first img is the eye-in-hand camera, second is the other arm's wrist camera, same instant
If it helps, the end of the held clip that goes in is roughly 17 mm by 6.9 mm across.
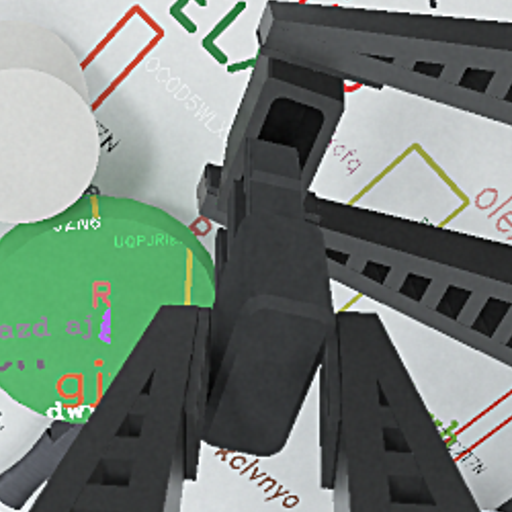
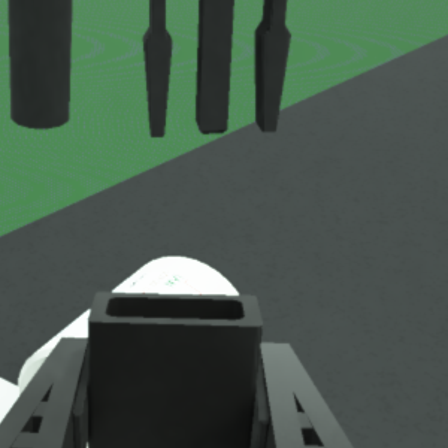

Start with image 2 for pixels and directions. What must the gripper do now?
Swing the held clip's rear end 5 deg away from the viewer, pivoting on its tip. Twist it 4 deg clockwise, as seen from its rear end. Shift the held clip 3.4 mm to the left and 4.1 mm toward the viewer. Then push it straight in.
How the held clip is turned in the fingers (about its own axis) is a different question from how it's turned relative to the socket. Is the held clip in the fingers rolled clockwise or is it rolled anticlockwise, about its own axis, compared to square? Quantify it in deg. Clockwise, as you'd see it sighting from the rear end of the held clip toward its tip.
clockwise, 15 deg
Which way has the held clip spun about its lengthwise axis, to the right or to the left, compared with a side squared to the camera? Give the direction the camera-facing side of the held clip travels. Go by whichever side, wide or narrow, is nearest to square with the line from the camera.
right
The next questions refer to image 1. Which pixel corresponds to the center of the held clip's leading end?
(255, 194)
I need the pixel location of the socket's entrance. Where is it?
(278, 158)
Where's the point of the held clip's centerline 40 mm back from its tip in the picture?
(263, 373)
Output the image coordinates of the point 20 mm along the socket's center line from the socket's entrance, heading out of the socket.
(273, 217)
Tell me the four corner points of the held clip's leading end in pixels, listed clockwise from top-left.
(246, 136), (297, 148), (262, 248), (214, 237)
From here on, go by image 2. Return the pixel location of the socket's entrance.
(174, 308)
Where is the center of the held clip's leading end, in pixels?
(210, 128)
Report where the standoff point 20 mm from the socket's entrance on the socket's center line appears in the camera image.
(181, 154)
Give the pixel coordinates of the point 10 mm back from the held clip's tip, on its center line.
(214, 41)
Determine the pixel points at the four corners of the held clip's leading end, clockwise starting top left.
(149, 125), (268, 119), (276, 131), (150, 137)
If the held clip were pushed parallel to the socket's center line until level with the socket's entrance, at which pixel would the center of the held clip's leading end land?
(200, 299)
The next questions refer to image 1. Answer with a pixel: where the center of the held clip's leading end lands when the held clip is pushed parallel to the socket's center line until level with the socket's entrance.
(262, 129)
